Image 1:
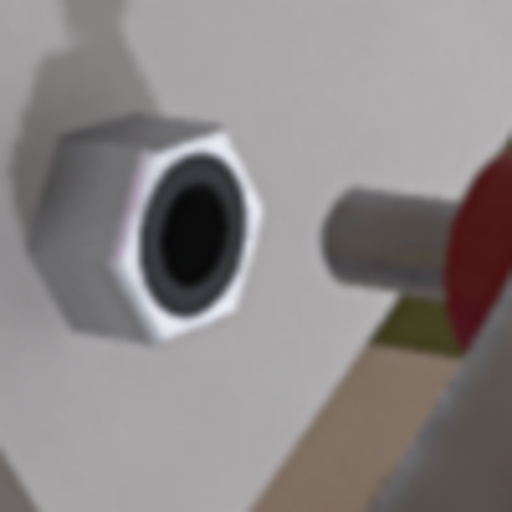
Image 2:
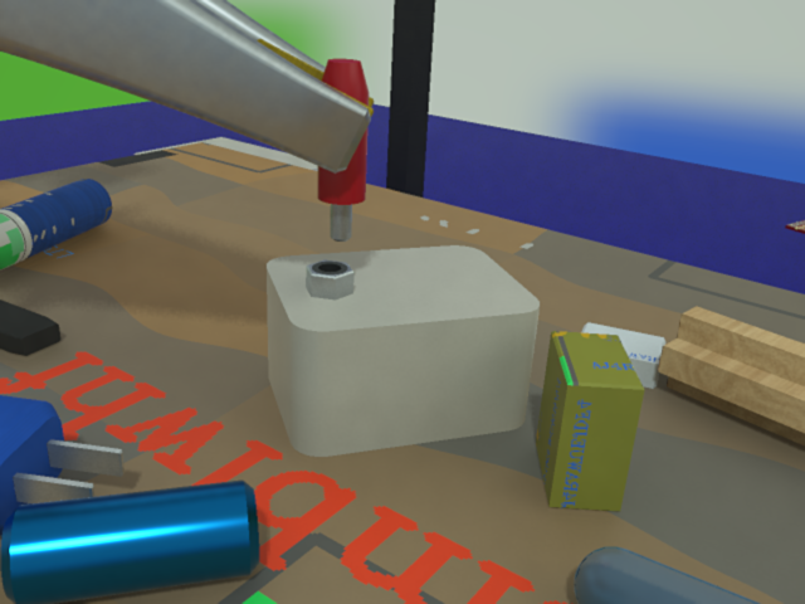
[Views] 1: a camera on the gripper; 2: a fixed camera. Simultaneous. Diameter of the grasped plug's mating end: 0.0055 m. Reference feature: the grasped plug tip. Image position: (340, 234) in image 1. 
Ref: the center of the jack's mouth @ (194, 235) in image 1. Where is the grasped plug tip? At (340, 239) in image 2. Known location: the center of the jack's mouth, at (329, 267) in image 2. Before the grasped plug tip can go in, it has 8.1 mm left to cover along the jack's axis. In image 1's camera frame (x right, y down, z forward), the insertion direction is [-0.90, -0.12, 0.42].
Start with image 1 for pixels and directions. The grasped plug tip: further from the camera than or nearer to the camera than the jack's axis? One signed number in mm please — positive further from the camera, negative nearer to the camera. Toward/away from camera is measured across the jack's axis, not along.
2.4
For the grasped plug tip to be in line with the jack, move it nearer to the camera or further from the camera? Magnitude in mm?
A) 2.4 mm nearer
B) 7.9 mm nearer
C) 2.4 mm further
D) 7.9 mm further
A
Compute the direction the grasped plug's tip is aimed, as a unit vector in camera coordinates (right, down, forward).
[-0.90, -0.12, 0.42]
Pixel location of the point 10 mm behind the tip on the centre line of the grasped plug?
(492, 256)
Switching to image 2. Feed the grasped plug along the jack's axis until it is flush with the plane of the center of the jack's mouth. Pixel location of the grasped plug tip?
(340, 268)
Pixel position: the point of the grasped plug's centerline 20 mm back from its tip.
(342, 162)
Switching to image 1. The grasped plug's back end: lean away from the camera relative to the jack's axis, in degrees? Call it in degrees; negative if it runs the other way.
0
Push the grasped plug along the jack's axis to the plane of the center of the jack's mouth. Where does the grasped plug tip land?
(223, 217)
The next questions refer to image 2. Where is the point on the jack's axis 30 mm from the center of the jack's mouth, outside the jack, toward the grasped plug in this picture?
(331, 154)
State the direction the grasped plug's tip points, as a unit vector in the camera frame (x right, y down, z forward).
[-0.05, 0.91, 0.40]
